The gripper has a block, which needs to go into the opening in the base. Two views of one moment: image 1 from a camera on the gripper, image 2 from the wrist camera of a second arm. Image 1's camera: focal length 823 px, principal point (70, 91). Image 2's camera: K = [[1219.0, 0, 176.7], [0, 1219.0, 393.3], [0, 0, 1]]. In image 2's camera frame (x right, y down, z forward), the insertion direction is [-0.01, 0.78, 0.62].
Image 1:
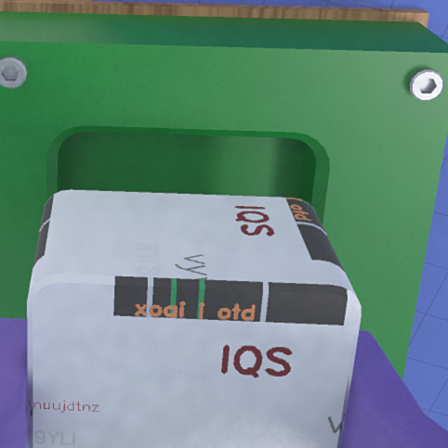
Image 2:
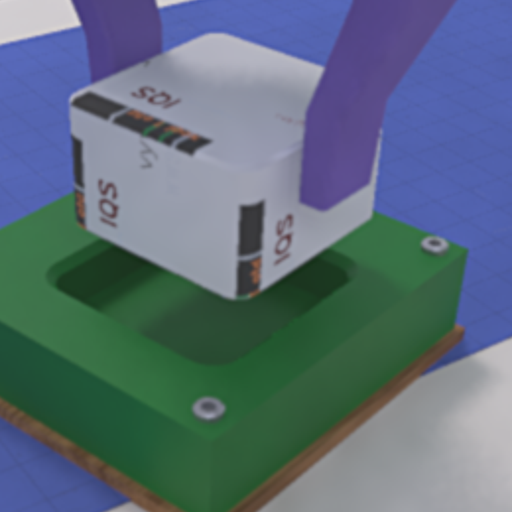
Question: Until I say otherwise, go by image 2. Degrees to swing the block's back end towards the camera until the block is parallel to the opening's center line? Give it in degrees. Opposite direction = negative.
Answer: 0
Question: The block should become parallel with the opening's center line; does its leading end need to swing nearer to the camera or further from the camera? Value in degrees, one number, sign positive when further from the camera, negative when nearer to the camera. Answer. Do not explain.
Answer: 0
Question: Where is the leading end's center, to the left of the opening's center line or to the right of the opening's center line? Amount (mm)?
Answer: 4.3 mm right
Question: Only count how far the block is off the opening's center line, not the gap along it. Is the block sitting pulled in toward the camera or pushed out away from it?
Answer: Pushed out away from the camera, 2.0 mm.
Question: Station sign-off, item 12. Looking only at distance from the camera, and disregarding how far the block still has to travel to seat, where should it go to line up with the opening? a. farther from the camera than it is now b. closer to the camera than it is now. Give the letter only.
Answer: b
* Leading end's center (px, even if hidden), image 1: (172, 308)
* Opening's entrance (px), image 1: (180, 254)
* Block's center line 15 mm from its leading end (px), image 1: (178, 362)
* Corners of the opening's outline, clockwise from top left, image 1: (57, 134), (321, 143), (294, 363), (55, 353)
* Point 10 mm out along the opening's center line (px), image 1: (184, 283)
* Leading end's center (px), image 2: (224, 219)
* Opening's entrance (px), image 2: (202, 271)
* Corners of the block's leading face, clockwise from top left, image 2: (72, 222), (211, 148), (374, 215), (239, 304)
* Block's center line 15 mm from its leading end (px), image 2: (226, 154)
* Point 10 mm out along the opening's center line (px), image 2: (203, 230)
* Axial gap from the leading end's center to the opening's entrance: 11.8 mm
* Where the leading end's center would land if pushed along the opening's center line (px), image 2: (222, 266)
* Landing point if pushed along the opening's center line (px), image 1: (168, 273)
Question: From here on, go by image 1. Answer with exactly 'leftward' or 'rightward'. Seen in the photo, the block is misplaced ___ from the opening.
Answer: leftward
